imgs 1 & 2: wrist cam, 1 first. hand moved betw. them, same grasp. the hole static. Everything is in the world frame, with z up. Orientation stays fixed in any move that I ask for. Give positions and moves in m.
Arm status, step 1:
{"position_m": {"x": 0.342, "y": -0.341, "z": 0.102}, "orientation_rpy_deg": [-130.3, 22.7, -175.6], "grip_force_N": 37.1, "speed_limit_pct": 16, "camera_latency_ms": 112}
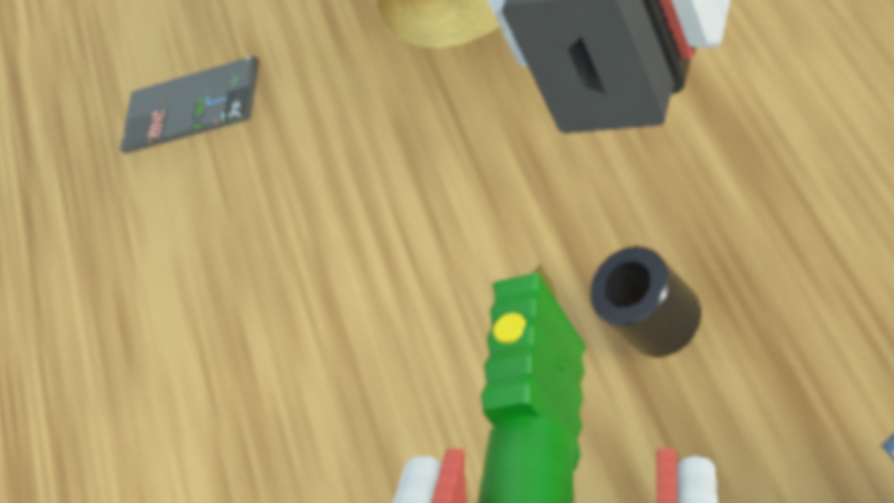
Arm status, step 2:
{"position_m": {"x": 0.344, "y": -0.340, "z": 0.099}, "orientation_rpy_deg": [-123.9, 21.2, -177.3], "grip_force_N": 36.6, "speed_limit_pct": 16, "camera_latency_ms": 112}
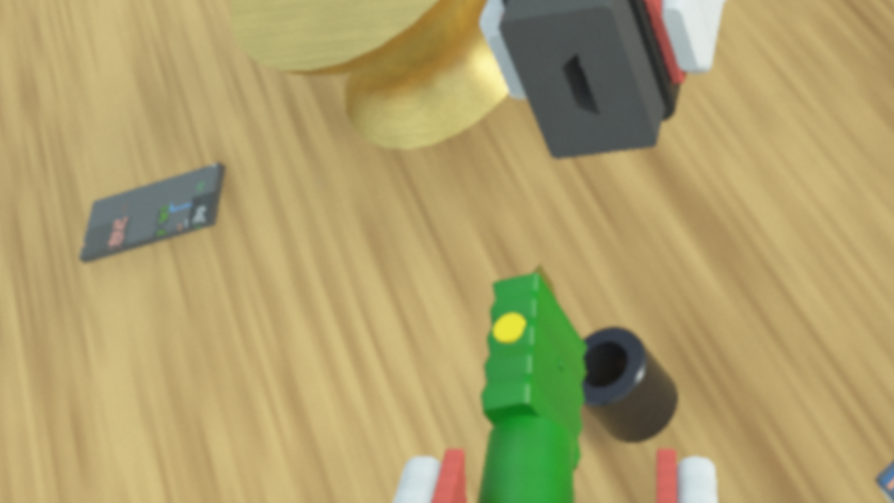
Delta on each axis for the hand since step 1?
{"x": 0.002, "y": 0.001, "z": -0.003}
